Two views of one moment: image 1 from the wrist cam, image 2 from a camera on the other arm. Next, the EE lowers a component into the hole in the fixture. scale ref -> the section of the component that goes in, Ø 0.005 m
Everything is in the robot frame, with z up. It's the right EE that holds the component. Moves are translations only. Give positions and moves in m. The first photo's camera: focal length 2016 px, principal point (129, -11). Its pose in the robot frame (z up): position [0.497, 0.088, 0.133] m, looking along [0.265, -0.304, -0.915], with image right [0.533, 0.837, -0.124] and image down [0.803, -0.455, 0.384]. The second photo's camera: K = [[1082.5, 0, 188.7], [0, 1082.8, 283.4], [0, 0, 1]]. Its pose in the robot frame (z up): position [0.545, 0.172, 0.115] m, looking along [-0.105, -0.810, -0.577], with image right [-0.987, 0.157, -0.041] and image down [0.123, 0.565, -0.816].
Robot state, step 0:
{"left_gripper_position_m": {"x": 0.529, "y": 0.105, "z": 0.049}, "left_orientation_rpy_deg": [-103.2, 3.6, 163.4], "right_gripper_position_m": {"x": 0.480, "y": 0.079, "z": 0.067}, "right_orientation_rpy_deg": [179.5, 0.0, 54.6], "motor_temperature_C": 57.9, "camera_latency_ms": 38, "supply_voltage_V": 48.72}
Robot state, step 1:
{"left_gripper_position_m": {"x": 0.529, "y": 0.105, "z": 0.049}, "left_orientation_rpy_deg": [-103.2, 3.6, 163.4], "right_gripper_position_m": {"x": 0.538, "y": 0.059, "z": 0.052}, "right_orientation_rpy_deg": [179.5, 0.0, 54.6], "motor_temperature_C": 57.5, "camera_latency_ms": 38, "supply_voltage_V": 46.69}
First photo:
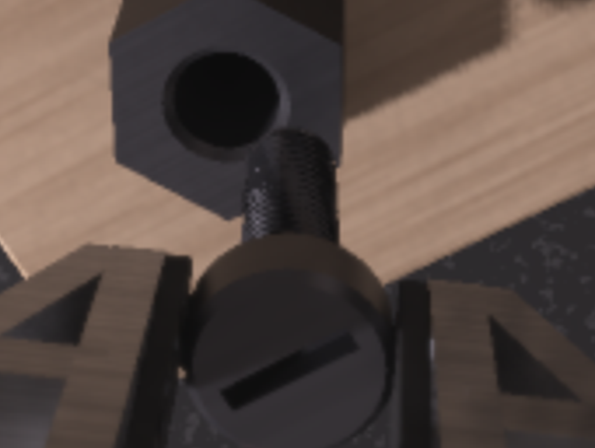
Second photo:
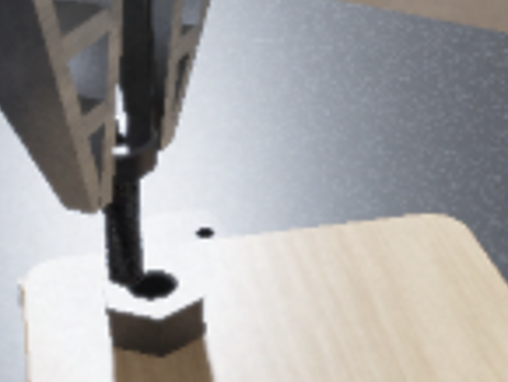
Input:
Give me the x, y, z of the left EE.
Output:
{"x": 0.529, "y": 0.105, "z": 0.049}

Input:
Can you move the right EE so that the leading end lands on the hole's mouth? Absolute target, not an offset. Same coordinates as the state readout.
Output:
{"x": 0.534, "y": 0.057, "z": 0.048}

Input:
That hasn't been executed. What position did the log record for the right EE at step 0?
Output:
{"x": 0.480, "y": 0.079, "z": 0.067}
